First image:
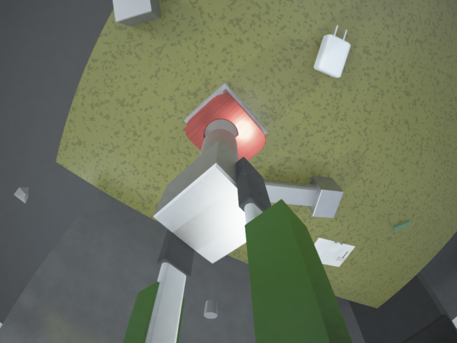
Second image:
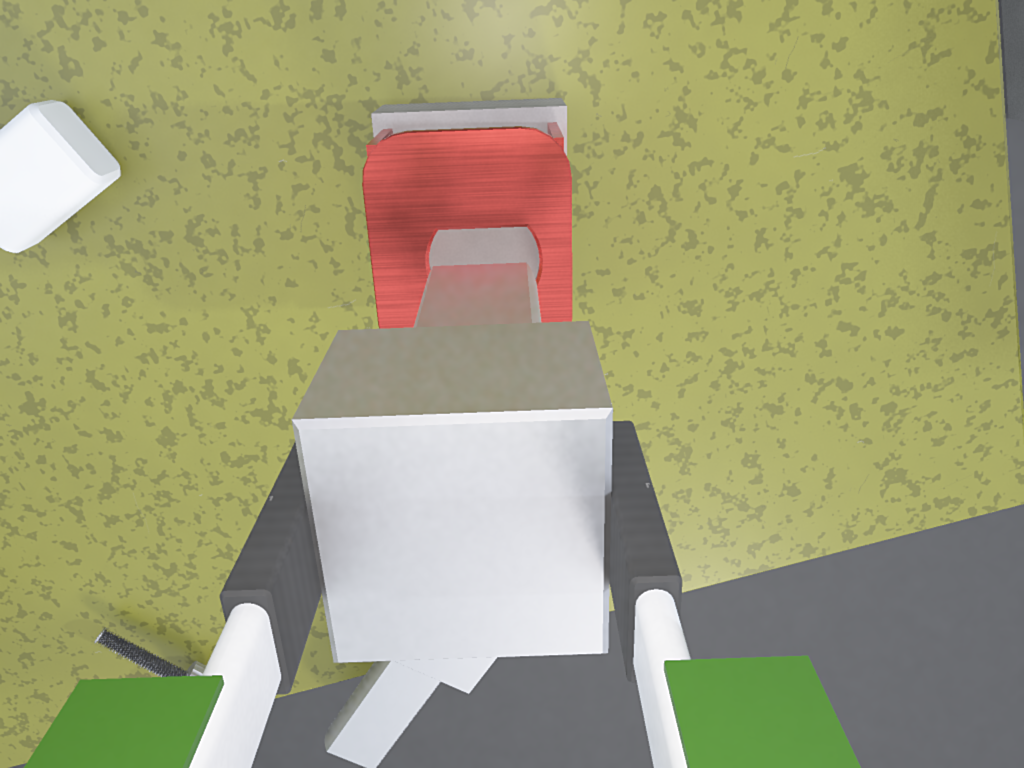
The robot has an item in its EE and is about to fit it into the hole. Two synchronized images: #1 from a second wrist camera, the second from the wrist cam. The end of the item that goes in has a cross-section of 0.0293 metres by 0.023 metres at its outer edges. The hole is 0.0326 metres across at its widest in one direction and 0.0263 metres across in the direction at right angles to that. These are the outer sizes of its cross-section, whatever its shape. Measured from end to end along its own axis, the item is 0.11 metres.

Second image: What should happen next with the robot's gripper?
It's lined up and straight, so guide it straight in.
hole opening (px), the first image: [221, 135]
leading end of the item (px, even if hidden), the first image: [220, 144]
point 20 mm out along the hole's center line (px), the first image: [220, 142]
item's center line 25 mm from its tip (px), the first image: [219, 155]
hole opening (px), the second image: [484, 262]
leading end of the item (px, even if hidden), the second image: [481, 294]
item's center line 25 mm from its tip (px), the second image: [479, 328]
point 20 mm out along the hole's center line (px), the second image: [482, 283]
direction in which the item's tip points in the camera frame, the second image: [-0.01, -0.42, 0.91]
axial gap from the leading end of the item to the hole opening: 28.3 mm
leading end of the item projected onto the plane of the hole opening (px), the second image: [484, 263]
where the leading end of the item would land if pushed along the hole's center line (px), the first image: [220, 135]
